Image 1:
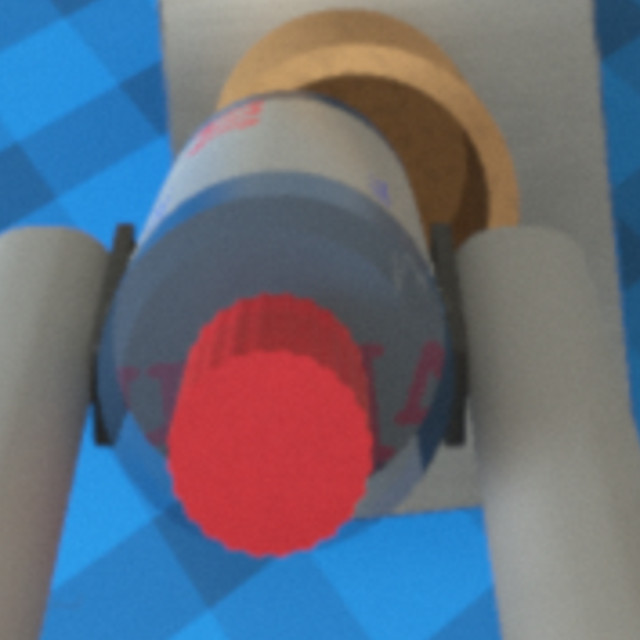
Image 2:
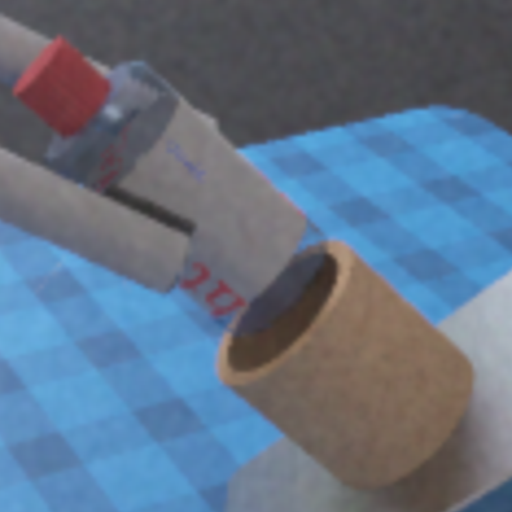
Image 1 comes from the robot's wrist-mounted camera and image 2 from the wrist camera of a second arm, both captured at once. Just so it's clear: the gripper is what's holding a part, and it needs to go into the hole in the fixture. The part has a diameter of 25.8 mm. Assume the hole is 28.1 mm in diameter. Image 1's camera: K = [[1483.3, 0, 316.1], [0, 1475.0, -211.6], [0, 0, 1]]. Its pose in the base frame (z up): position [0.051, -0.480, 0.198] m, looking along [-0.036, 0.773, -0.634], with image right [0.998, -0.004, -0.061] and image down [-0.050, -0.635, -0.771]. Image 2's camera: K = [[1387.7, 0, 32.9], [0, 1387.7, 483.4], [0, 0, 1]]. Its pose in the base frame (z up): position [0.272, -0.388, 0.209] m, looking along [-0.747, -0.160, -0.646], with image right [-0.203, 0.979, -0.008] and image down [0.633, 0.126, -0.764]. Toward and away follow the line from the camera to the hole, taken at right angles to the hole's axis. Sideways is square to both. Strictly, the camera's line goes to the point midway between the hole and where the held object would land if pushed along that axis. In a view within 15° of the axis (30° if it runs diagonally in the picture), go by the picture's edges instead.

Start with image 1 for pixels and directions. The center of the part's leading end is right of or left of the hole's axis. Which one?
left
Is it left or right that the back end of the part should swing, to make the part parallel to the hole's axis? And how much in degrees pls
right, 1 degree
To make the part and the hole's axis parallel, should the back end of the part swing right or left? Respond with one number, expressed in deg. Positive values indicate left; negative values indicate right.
-1
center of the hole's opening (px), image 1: x=357, y=206
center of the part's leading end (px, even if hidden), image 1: x=288, y=209
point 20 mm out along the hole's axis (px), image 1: x=366, y=260
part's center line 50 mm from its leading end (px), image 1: x=275, y=379
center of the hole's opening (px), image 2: x=281, y=312
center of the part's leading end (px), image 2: x=281, y=288
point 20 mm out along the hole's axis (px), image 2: x=205, y=245
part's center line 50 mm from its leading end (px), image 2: x=91, y=114
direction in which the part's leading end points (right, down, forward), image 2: [0.74, 0.58, 0.34]
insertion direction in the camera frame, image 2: [0.75, 0.56, 0.34]
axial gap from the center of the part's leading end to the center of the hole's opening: 0 mm
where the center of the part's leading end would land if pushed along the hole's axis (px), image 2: x=282, y=290
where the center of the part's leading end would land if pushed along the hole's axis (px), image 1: x=288, y=208
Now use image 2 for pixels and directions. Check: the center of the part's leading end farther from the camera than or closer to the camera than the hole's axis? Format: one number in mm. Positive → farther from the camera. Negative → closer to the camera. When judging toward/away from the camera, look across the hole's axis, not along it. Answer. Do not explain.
6
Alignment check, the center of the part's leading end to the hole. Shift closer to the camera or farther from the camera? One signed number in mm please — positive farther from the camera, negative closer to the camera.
-6
